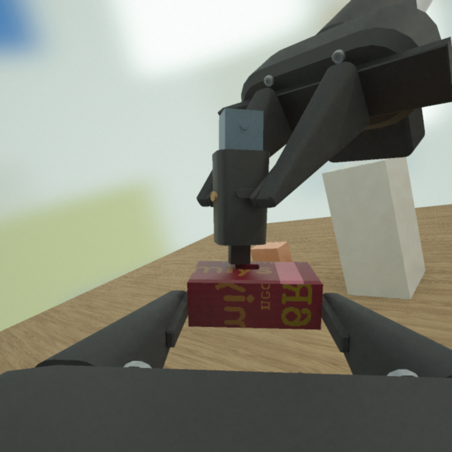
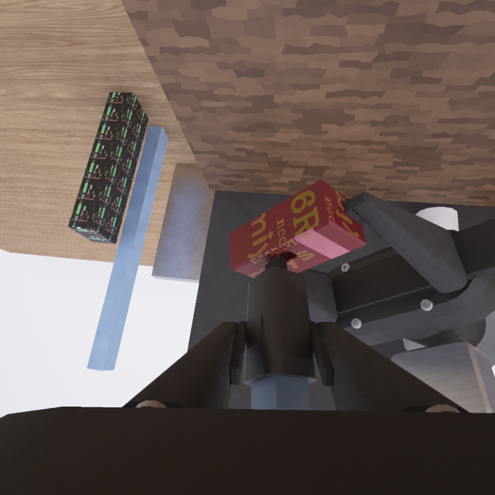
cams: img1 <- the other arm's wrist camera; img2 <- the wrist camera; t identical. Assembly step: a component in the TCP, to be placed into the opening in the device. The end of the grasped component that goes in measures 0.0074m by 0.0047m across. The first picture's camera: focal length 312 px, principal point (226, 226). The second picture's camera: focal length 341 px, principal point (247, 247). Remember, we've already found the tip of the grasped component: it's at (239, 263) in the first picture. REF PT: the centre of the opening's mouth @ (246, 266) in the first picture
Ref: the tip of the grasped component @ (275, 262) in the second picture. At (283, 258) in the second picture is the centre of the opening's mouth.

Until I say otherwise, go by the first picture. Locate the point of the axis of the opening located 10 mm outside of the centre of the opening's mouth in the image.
(247, 239)
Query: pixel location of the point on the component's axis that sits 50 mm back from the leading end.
(240, 122)
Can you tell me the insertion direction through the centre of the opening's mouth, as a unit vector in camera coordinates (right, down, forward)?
[0.01, 0.98, 0.18]
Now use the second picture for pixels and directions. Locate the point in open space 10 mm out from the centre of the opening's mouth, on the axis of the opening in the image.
(286, 285)
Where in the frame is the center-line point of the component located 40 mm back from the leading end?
(279, 384)
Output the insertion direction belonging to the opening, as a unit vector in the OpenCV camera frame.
[-0.05, -0.88, 0.48]
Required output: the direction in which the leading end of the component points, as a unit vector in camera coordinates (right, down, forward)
[0.02, -0.84, 0.55]
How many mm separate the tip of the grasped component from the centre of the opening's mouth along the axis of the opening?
1 mm
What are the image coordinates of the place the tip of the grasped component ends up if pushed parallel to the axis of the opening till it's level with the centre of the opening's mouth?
(275, 260)
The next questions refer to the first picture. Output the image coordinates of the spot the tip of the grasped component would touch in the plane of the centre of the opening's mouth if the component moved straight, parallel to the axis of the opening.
(239, 265)
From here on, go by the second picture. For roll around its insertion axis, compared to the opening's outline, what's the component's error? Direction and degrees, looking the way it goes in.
Counterclockwise 16°
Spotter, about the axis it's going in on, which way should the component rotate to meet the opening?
Clockwise
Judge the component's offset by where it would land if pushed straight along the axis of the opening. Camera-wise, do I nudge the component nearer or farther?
nearer
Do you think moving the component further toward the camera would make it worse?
No
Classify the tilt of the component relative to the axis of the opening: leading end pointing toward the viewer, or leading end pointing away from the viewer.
away
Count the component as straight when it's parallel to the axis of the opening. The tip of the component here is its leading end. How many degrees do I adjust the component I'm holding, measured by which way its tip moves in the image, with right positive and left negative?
-3°
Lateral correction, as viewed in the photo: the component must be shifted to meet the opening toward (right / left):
Right
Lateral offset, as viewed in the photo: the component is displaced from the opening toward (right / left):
Left
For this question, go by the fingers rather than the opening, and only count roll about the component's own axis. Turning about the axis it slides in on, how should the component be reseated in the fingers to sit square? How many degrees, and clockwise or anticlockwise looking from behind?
32 degrees anticlockwise
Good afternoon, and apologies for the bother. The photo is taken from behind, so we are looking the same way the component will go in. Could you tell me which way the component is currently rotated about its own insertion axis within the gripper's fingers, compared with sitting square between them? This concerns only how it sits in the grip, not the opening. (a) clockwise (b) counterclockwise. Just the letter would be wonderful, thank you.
a
